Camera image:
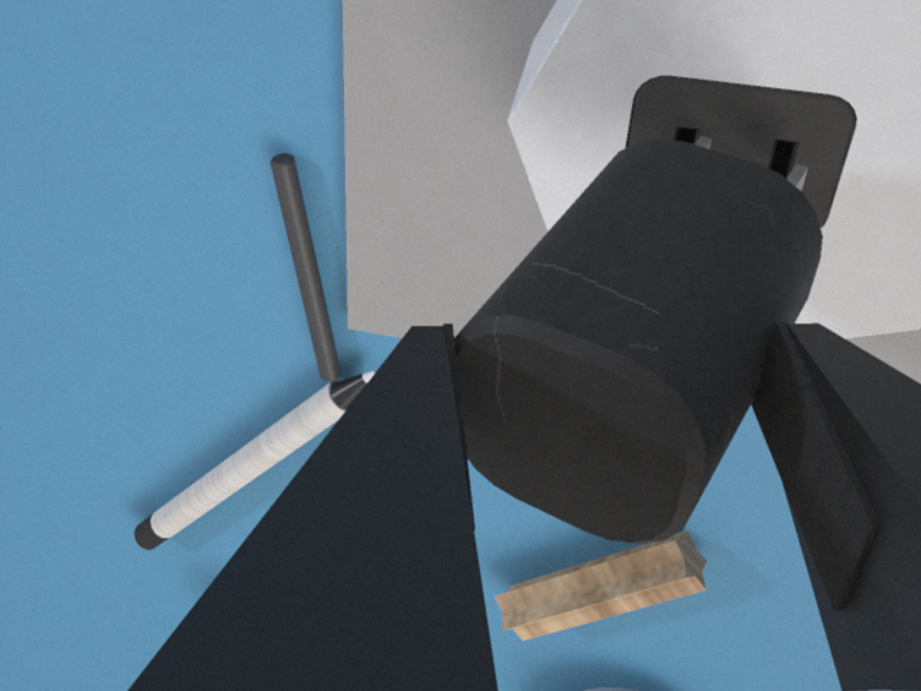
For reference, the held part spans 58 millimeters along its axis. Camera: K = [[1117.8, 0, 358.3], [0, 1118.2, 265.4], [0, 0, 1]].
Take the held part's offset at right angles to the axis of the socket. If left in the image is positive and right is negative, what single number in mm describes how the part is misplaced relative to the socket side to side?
-2 mm
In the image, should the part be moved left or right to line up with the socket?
Left
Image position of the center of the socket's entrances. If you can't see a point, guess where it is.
(731, 159)
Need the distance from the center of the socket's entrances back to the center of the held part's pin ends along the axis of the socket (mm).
2 mm
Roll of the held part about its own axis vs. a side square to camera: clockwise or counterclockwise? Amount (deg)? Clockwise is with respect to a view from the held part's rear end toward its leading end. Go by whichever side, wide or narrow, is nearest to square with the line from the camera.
counterclockwise, 18 deg
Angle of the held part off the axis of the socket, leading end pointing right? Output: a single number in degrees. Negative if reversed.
18
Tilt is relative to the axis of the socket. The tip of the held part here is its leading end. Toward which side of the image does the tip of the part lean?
Right
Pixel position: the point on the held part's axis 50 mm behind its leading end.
(593, 393)
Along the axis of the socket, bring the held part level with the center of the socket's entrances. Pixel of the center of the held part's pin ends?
(749, 160)
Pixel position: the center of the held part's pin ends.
(749, 169)
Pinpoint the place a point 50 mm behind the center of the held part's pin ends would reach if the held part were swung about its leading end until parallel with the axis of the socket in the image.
(751, 436)
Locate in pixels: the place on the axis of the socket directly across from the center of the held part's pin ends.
(731, 168)
